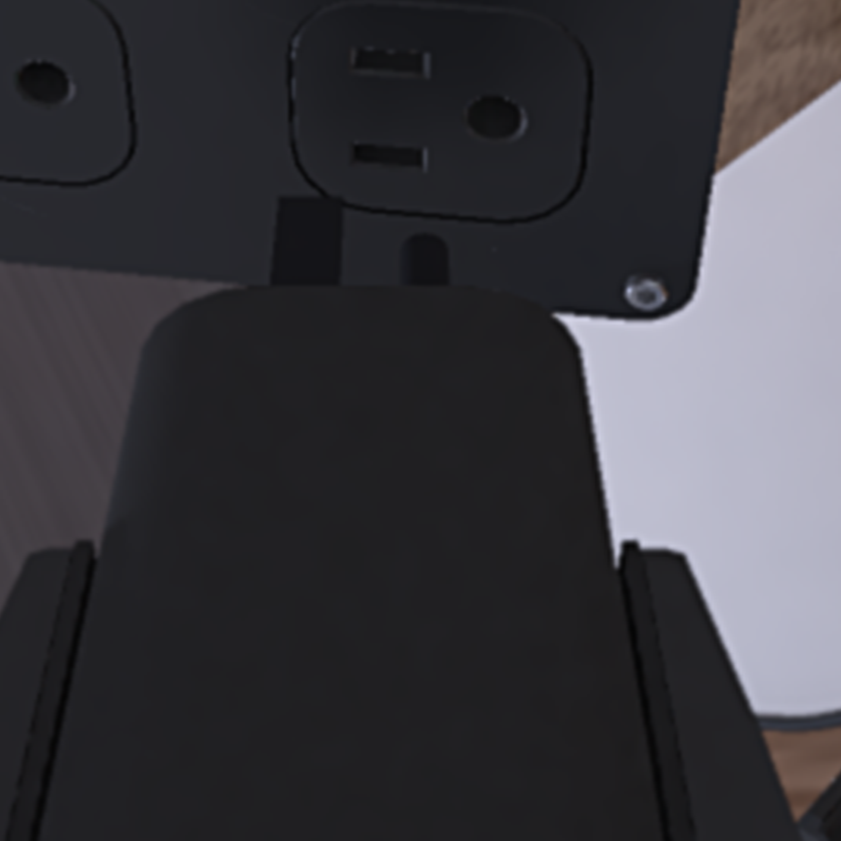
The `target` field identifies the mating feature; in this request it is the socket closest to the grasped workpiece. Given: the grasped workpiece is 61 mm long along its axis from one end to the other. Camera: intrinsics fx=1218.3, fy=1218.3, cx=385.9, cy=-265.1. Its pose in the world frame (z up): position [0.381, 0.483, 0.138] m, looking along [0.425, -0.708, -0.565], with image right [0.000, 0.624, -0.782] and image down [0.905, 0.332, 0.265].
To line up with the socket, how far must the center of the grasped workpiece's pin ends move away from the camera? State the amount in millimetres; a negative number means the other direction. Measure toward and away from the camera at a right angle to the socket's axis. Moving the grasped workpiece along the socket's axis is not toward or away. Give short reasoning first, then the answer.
Tip at [364, 246], socket at [437, 115]
Gap along the axis ≈ 10.4 mm
Pushed straight in, it lands at [377, 168]
Its miss has a component of 61.2 px away from the camera
Scale that way ≈ 7.21 px/mm
Offset = 61.2 / 7.21 = 8.5 mm
Answer: -8.5
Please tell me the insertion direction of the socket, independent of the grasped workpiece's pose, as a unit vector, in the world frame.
[0.00, -0.71, -0.71]
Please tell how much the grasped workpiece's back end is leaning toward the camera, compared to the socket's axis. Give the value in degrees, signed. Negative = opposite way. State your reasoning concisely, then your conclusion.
If it were straight, the grasped workpiece would be seen about 48° from end-on
It's seen about 48° from end-on
Its back end leans 48 - 48 = 0°
Answer: 0
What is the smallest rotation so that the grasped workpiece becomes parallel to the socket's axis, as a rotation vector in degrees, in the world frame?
[6, 0, 0]
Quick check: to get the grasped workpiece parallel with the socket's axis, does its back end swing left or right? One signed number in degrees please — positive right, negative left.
-6
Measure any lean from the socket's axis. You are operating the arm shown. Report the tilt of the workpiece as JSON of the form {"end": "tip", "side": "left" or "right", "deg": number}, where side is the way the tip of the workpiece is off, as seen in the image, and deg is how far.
{"end": "tip", "side": "left", "deg": 6}
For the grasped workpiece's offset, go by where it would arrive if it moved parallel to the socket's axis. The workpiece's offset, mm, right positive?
-5.5 mm
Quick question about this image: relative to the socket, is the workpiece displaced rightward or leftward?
It's displaced leftward.
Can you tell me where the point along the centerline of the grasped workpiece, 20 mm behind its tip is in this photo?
[361, 436]
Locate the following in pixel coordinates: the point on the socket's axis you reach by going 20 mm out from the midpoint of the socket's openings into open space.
[421, 274]
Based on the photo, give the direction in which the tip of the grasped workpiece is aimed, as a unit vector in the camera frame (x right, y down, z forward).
[0.00, -0.42, 0.91]
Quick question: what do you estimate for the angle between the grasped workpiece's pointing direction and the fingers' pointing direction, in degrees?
0 degrees
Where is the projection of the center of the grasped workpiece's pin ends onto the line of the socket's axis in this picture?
[429, 192]
